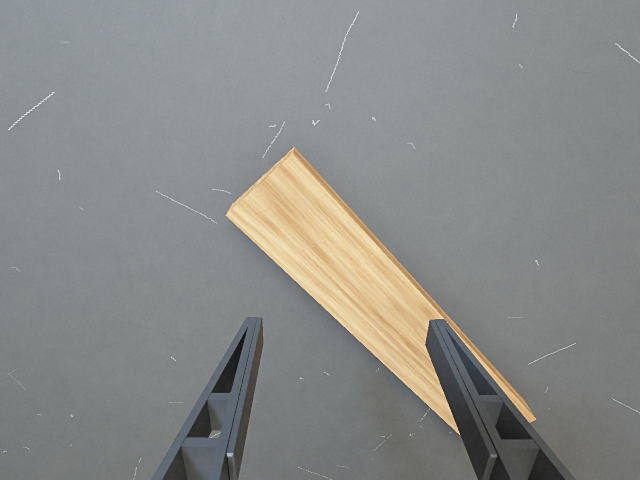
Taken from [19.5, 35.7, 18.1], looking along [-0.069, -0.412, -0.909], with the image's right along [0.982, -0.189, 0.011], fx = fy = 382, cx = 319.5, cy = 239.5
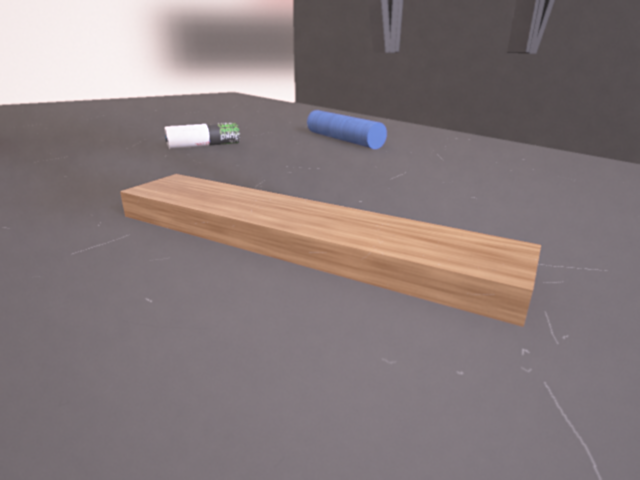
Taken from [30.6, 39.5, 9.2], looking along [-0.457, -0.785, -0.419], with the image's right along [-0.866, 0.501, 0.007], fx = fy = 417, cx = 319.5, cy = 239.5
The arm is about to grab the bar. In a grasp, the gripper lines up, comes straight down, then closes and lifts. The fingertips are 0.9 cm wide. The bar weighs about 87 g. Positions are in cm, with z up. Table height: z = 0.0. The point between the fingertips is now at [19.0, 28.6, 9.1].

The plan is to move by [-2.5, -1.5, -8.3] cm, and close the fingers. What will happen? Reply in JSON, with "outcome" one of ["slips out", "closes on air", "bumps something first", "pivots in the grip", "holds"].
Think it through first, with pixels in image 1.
Open fingertips: [242, 258] and [337, 259]
Their height above the table: 0.8 cm
Way in: a finger hits the bar at [340, 258].
Answer: {"outcome": "bumps something first"}

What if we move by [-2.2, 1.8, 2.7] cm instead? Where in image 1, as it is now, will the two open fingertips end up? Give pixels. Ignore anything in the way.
[124, 359] and [350, 362]

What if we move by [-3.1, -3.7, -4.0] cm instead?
[226, 352] and [337, 353]

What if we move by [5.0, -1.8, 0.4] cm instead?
[442, 362] and [604, 364]

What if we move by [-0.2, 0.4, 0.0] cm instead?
[252, 320] and [418, 322]

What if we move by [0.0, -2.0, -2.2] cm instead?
[284, 334] and [414, 336]

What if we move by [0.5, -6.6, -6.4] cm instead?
[320, 351] and [412, 352]

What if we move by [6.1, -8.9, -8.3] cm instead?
[423, 344] and [505, 345]
